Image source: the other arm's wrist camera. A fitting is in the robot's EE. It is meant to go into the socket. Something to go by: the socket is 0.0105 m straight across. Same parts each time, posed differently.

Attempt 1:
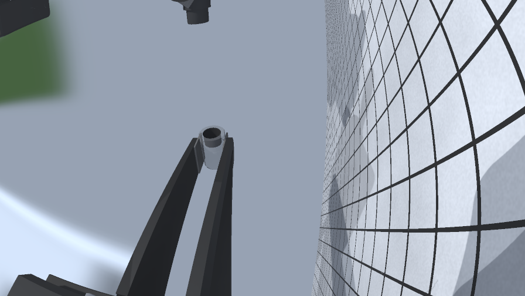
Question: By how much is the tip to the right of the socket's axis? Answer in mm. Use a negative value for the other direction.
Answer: 0.0
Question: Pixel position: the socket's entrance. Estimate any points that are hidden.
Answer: (211, 132)
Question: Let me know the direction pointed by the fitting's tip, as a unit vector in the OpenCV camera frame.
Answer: [0.00, 0.77, 0.64]

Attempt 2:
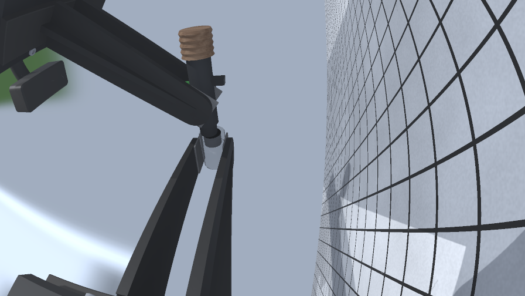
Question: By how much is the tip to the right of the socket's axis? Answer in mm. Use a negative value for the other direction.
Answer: -1.5
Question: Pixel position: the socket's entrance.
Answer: (211, 132)
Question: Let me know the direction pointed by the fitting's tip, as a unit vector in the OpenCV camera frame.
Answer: [0.02, 0.79, 0.61]

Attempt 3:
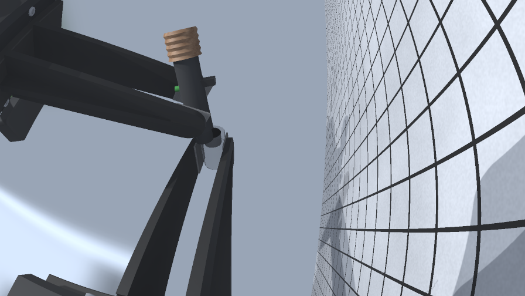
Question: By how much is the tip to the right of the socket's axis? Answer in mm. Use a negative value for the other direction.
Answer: -4.7
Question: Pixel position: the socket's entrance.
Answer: (211, 132)
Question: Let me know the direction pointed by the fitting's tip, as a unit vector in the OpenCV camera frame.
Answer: [0.12, 0.85, 0.51]

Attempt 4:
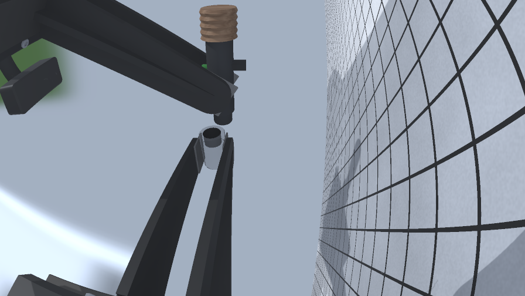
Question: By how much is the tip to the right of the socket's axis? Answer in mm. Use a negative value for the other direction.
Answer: +7.5
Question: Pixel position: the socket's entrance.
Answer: (211, 132)
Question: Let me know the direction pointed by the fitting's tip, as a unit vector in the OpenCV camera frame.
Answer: [-0.04, 0.75, 0.67]

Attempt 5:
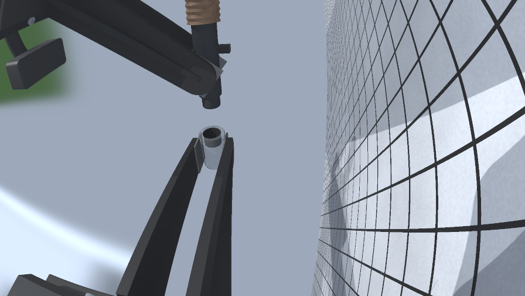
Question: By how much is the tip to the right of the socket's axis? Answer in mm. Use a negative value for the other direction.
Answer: +2.2
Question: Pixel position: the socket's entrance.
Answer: (211, 132)
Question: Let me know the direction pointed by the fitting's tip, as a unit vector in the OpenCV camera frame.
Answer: [0.00, 0.79, 0.61]

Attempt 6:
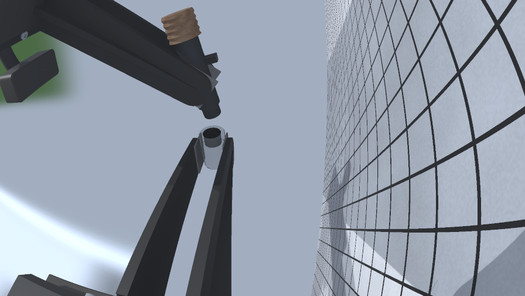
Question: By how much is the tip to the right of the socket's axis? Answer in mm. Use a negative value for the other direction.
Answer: +2.2
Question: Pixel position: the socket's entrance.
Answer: (211, 132)
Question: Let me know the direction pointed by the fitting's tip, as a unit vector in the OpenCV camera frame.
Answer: [0.20, 0.74, 0.64]

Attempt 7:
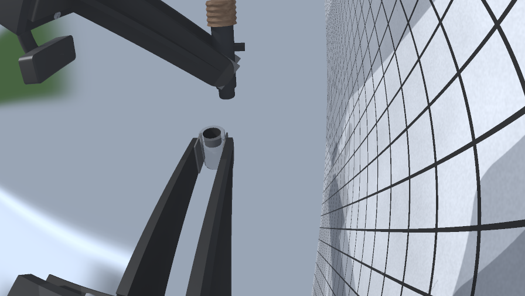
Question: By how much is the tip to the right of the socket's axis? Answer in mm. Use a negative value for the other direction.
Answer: +12.0
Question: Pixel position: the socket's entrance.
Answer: (211, 132)
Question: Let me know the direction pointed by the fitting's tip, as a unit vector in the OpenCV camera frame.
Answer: [0.00, 0.77, 0.64]

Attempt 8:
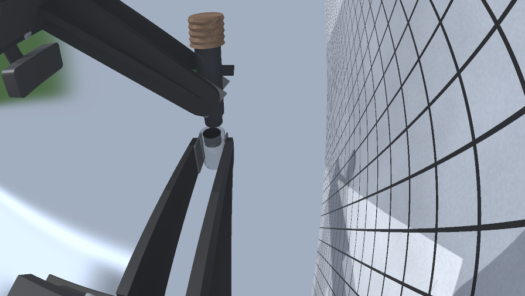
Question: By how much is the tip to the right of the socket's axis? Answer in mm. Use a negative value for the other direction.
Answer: +2.1
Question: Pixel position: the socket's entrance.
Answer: (211, 132)
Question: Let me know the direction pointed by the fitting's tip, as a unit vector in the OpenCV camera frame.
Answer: [-0.04, 0.75, 0.66]
